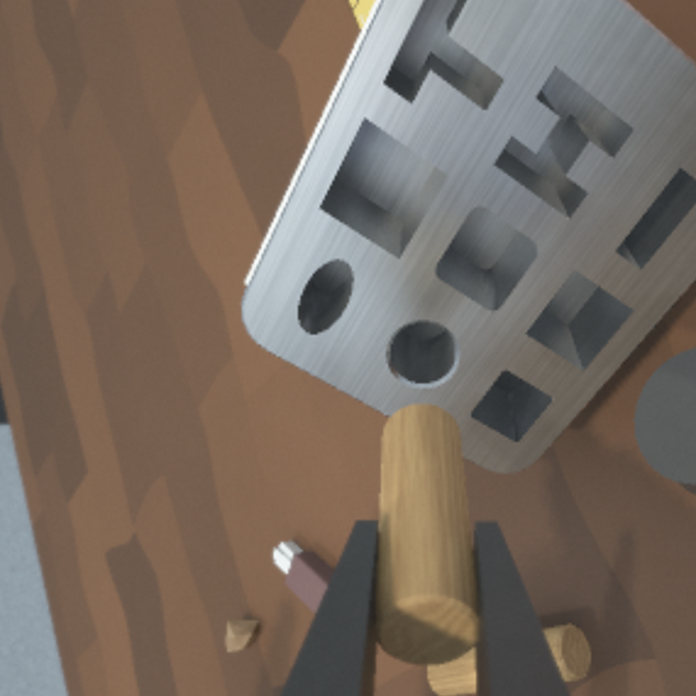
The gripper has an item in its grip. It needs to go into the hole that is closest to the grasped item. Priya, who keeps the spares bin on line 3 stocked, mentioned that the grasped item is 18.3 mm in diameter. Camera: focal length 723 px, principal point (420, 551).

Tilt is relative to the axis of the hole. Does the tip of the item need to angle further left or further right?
Further right
